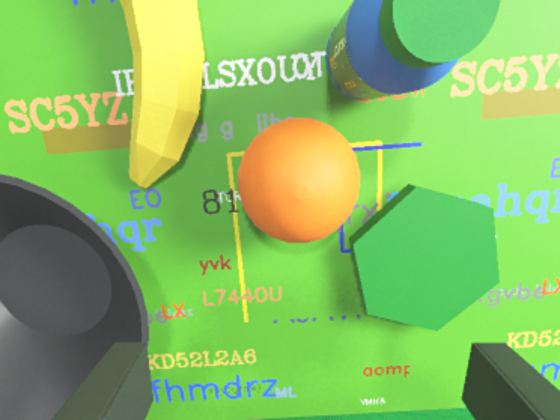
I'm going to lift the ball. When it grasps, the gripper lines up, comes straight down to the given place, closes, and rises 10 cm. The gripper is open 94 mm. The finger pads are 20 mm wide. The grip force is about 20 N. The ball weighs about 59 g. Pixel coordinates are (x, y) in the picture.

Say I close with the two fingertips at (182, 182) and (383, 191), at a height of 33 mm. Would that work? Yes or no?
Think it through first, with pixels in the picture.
Way in: clear.
The fingers overlap it by 24 mm from their tips.
Width at the pads: 55 mm
Once gripped, the pads press on it about 10° from head-on.
Weight: about 59 g
Center of mass: (298, 182), 2 mm horizontally from the middle of where it's gripped
The pads can hold that.
Answer: Yes
